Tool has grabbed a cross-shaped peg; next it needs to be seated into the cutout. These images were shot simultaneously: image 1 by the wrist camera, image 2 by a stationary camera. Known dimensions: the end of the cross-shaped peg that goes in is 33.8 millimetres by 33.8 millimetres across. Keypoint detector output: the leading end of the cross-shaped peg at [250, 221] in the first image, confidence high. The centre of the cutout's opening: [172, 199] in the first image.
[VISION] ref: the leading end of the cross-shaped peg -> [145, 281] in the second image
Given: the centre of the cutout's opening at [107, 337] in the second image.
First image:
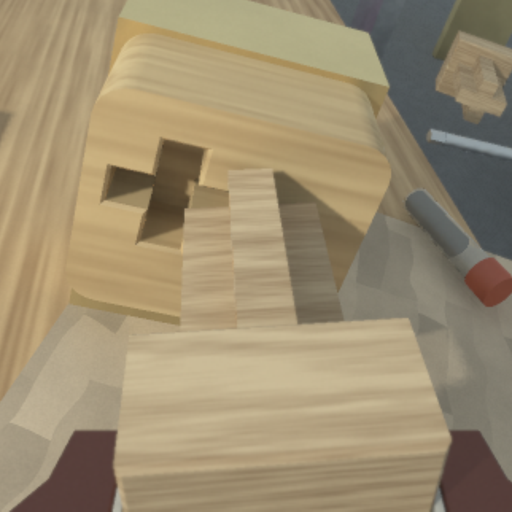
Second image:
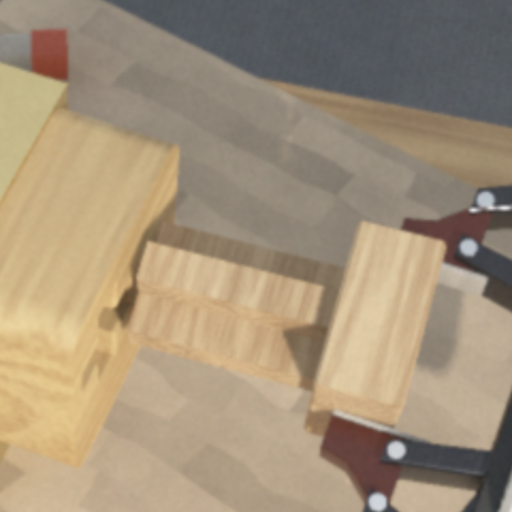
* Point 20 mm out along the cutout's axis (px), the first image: [161, 251]

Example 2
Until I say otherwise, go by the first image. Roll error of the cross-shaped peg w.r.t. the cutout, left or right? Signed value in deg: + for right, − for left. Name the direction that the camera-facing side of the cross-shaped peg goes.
-15.6

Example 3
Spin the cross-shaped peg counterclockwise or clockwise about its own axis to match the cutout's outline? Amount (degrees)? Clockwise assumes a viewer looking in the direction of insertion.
15.6° clockwise

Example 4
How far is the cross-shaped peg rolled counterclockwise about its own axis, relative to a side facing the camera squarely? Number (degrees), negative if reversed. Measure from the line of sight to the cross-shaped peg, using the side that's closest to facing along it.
-4.0
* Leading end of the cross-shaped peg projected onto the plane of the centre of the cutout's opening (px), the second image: [135, 278]

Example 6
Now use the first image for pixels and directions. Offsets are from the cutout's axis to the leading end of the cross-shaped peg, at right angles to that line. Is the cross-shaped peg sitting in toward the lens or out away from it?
out
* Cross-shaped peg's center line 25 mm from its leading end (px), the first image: [257, 293]
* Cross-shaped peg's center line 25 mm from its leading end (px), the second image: [230, 304]

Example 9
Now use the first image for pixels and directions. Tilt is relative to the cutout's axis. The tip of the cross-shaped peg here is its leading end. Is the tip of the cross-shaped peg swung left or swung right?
It's swung left.

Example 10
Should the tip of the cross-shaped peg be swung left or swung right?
It should be swung right.

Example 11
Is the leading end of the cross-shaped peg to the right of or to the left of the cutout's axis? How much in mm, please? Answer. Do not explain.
21.1 mm right

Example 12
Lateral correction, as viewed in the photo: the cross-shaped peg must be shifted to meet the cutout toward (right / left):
Left

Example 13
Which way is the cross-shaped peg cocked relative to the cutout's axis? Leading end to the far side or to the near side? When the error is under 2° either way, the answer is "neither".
neither
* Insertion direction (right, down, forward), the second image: [-0.93, -0.33, 0.17]
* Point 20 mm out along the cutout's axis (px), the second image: [174, 360]
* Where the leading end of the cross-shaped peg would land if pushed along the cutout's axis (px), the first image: [250, 215]

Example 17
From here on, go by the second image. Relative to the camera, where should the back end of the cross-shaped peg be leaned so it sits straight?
Toward the camera

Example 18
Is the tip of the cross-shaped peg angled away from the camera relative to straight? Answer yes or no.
no
